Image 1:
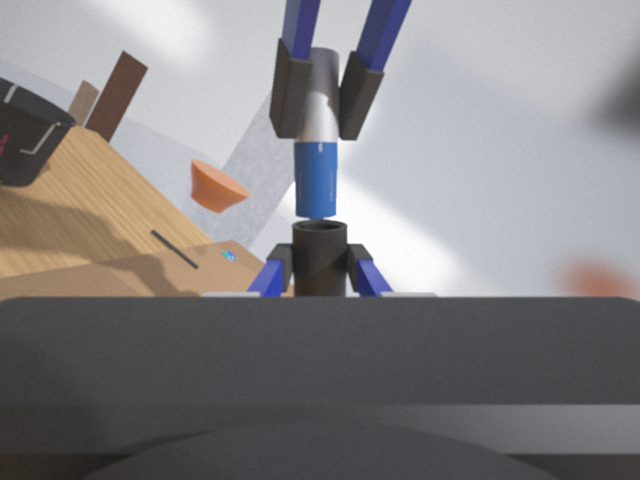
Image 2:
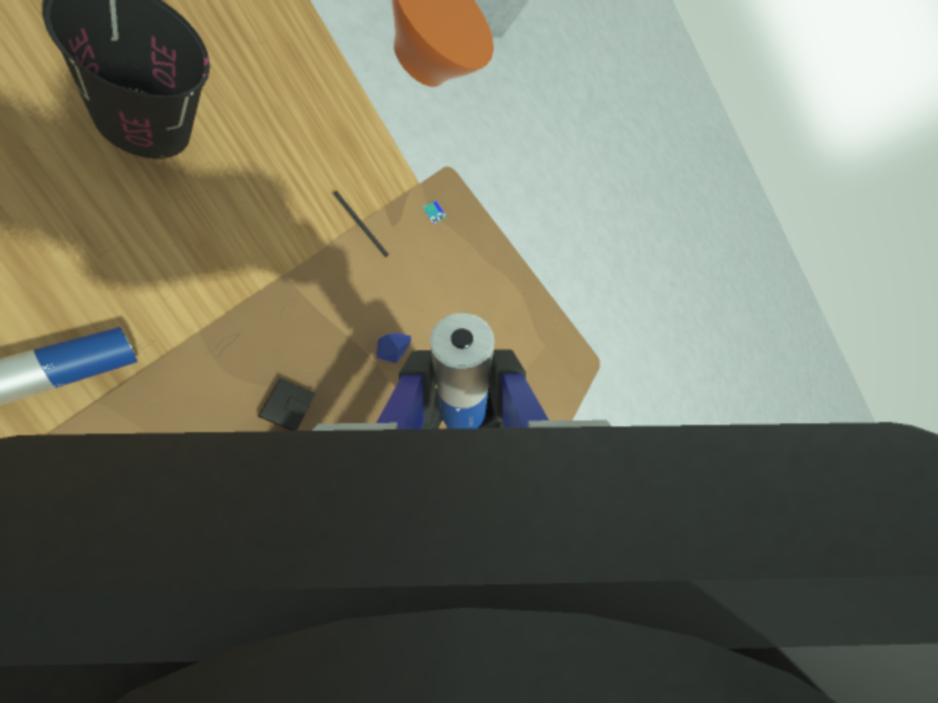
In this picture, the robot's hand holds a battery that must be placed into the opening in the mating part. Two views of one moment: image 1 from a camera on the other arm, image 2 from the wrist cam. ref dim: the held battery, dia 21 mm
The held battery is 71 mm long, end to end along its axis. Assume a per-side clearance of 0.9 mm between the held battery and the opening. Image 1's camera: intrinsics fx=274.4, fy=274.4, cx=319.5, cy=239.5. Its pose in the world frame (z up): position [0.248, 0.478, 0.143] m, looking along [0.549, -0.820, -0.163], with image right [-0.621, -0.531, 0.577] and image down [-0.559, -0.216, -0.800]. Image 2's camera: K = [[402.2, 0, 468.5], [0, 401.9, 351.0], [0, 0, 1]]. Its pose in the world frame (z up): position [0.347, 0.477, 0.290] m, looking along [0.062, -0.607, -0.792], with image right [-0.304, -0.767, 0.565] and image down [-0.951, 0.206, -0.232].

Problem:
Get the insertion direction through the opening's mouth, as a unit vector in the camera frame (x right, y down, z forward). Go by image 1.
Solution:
[0.00, 0.96, 0.28]

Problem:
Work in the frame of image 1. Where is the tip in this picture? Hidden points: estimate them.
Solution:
(316, 215)

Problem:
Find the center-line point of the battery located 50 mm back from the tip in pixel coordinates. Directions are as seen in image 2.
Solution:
(462, 366)

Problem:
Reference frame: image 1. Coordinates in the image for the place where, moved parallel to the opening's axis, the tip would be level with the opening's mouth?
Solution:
(316, 228)

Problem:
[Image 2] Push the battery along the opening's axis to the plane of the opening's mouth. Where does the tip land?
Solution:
(463, 416)

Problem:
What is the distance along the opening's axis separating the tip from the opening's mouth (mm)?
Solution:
6.9 mm

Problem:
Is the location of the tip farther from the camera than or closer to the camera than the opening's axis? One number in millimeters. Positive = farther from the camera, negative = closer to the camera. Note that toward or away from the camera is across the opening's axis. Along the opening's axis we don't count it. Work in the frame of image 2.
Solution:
-7.9

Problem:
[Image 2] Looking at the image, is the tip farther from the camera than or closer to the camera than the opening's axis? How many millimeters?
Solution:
Closer, 7.9 mm

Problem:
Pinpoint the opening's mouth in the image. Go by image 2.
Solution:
(473, 401)

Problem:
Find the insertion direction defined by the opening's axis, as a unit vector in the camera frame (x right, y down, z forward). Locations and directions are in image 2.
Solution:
[-0.01, 0.47, 0.88]

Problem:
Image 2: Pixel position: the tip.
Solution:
(462, 411)

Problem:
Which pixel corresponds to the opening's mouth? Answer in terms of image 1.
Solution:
(319, 224)

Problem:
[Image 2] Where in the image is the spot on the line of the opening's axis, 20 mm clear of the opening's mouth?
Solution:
(474, 385)

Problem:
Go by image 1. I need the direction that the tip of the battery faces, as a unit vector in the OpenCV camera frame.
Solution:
[0.00, 0.96, 0.28]
